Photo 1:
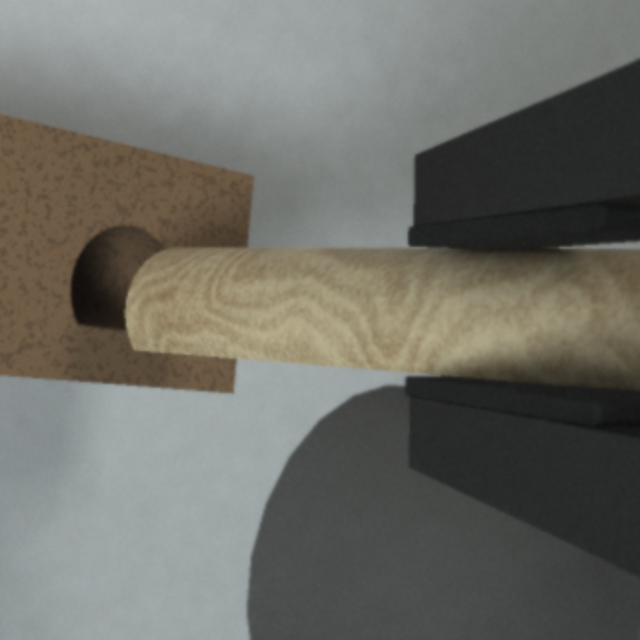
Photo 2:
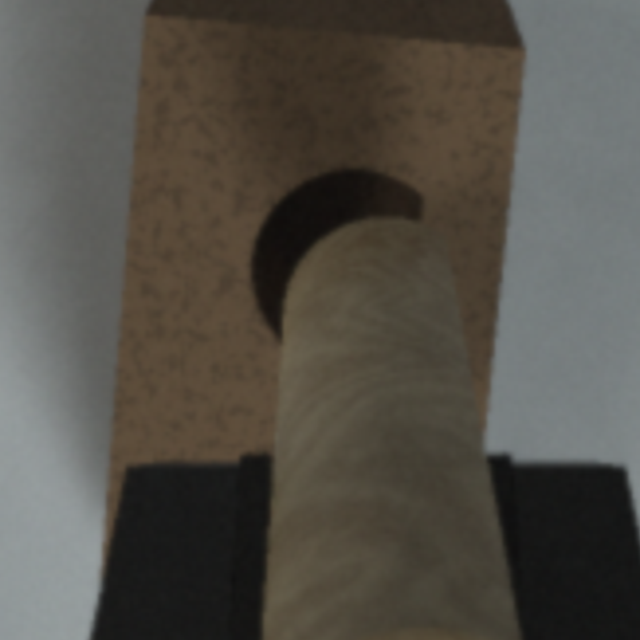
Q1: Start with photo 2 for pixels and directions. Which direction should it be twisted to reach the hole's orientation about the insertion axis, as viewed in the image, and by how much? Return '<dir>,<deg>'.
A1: clockwise,5.4

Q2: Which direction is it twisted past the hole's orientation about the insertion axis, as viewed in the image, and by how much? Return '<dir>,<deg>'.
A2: counterclockwise,5.4

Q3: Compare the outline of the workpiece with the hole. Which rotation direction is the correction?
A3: Clockwise

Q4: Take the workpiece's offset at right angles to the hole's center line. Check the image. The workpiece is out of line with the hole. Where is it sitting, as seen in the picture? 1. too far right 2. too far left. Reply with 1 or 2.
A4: 1

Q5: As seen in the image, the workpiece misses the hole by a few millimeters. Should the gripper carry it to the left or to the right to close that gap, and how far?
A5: To the left, 2 mm

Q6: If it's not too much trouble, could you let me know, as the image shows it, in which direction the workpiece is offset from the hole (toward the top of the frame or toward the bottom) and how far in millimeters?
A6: Toward the bottom of the frame, 1 mm
